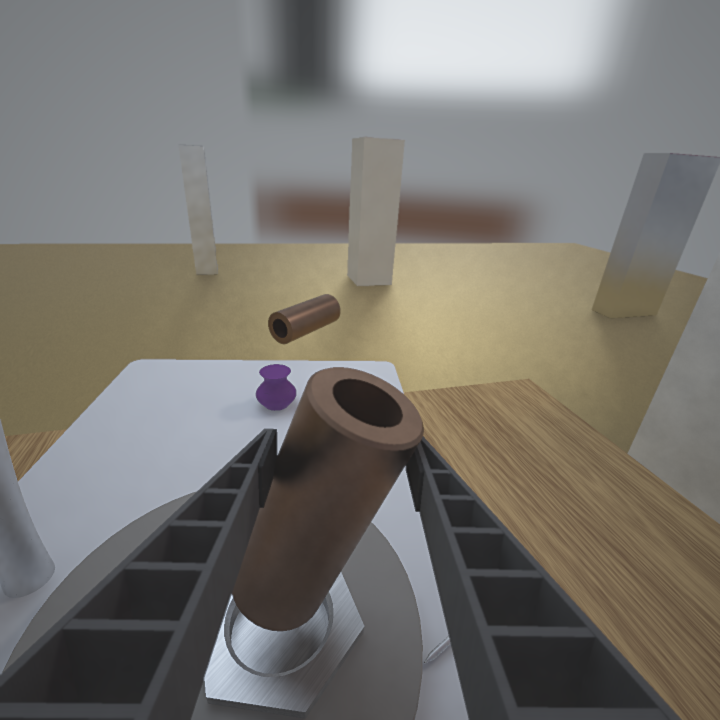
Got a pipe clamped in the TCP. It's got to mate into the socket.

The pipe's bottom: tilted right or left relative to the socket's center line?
left
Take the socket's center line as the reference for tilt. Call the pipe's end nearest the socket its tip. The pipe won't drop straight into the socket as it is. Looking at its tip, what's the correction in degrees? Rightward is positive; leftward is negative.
+19°
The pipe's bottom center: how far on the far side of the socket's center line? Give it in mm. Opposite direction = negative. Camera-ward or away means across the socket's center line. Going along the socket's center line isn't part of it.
+3
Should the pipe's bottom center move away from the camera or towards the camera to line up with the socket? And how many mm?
3 mm towards
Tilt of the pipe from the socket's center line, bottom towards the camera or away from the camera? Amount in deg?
5° away
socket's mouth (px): [280, 614]
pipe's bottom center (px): [278, 579]
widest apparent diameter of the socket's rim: 108 px
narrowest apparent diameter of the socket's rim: 93 px
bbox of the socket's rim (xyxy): [228, 569, 328, 671]
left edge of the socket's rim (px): [229, 625]
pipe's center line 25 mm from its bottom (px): [297, 541]
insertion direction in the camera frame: [-0.05, 0.89, 0.45]
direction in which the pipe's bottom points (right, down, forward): [-0.38, 0.82, 0.43]
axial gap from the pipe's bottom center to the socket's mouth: 20 mm
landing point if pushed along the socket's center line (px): [280, 608]
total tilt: 19°
